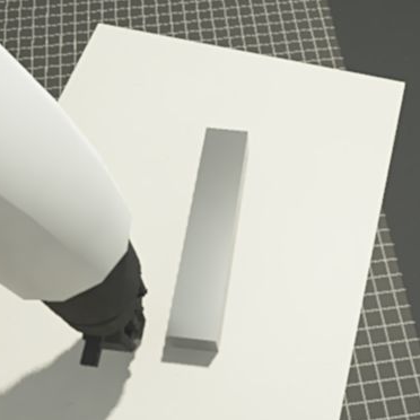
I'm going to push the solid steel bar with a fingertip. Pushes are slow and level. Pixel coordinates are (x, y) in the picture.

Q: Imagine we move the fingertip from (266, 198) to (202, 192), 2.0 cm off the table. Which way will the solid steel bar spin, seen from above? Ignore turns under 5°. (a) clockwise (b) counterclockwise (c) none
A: b
